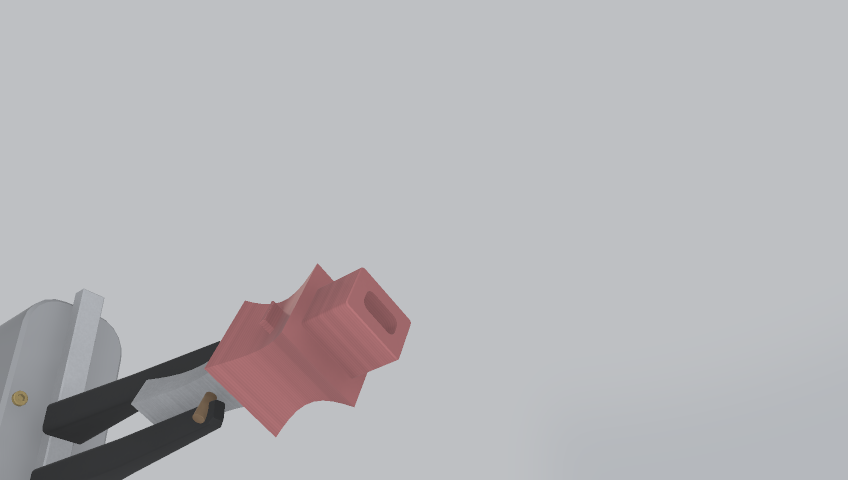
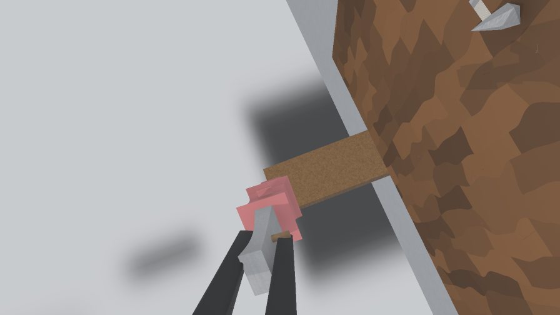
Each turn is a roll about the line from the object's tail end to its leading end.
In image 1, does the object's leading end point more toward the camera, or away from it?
Toward
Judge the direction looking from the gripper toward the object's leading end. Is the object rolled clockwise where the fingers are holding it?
No
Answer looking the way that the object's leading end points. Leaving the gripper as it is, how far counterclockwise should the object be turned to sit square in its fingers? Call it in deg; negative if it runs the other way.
-23.3
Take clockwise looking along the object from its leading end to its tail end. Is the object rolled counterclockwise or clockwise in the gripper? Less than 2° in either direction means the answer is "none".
Clockwise
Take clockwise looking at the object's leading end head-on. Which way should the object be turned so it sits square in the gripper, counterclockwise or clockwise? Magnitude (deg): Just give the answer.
23.3° counterclockwise
